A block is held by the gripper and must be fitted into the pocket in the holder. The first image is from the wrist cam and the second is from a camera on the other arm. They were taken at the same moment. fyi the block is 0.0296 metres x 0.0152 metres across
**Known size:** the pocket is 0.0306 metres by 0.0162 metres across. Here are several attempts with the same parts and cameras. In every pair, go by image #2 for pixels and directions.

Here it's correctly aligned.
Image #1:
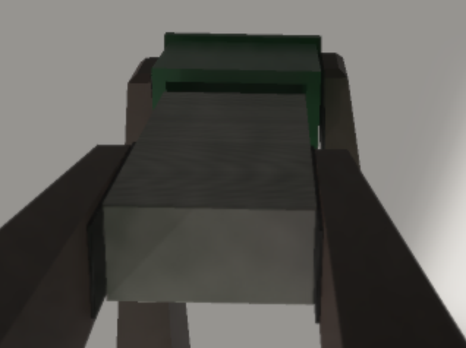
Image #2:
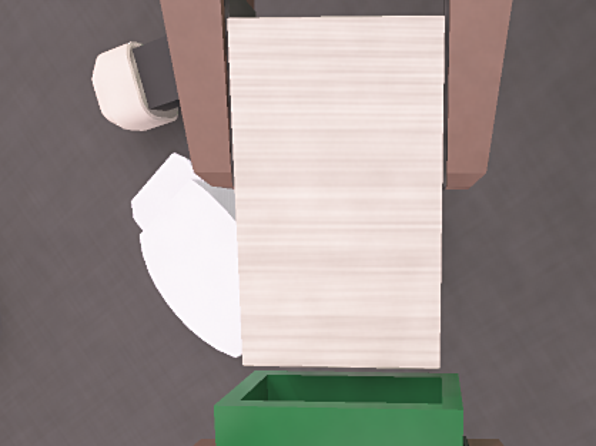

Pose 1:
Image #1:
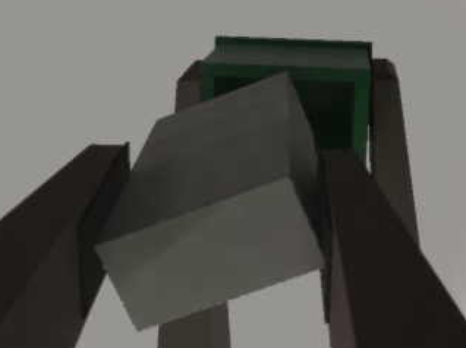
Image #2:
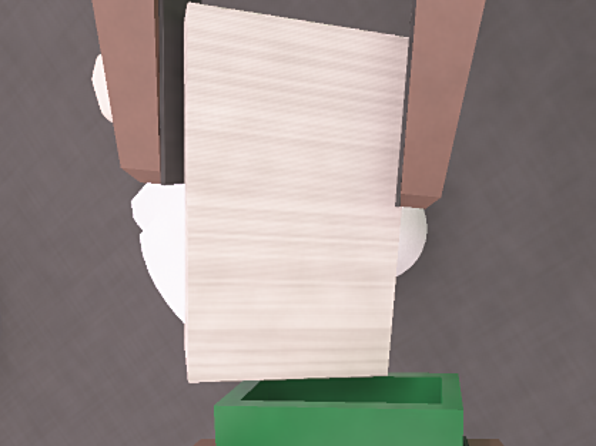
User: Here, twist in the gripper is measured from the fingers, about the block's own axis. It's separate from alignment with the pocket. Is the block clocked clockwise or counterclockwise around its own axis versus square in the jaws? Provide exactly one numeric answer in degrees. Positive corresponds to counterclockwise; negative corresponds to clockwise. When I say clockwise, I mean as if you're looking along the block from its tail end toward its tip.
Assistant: 23
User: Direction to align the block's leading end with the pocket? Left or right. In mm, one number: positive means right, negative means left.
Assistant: 10
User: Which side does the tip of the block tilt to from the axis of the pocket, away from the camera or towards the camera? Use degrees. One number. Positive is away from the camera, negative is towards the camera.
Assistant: 5
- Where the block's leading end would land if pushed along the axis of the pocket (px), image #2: (285, 389)

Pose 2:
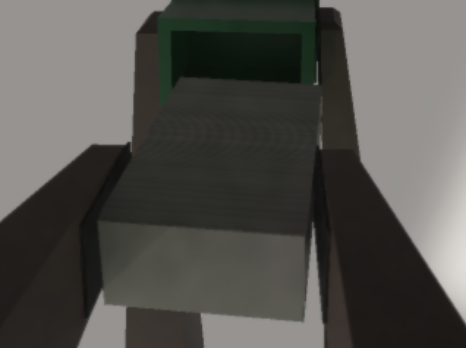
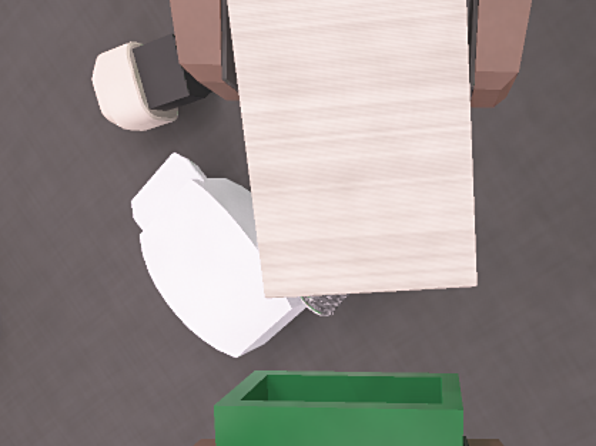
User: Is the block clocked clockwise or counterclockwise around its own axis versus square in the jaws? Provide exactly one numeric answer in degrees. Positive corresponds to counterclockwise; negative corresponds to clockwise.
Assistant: 0
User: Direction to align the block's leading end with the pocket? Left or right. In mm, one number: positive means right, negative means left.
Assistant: -4
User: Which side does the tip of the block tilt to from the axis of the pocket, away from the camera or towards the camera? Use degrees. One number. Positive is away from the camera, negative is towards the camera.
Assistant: 4
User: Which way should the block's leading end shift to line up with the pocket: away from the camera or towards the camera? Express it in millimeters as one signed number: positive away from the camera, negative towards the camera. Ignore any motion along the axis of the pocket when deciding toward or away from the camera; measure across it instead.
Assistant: 5
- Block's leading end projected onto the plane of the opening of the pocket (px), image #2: (375, 396)
